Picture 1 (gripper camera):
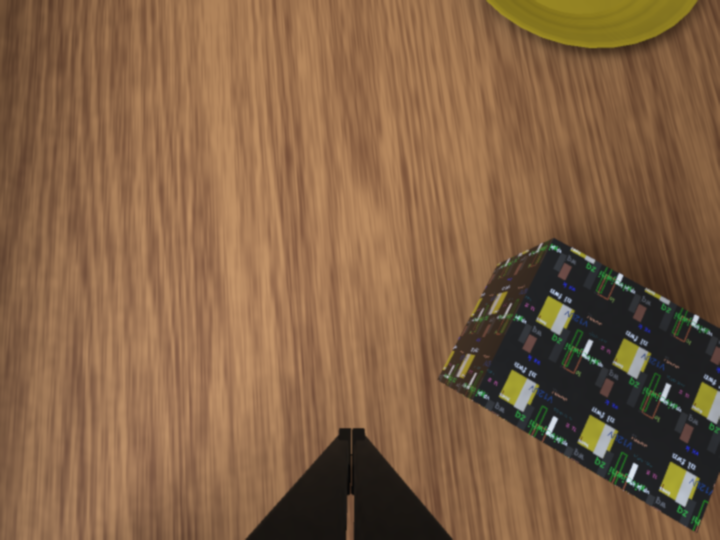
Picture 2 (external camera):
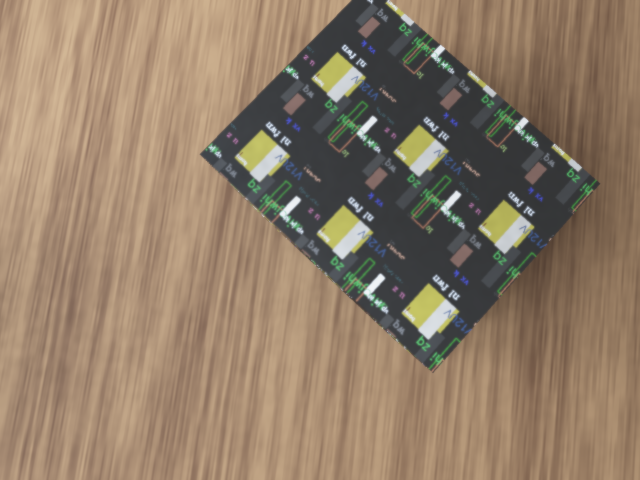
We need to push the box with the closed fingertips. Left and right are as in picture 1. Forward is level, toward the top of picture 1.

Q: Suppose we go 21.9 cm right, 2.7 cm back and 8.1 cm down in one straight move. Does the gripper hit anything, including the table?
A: Yes.
